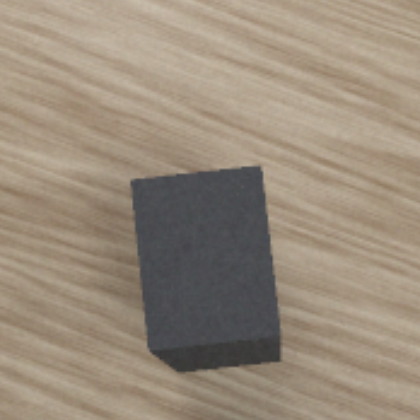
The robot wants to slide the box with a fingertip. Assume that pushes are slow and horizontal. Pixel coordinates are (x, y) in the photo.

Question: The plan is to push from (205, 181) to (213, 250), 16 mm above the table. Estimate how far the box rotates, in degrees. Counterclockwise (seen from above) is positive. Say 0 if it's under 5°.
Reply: 0
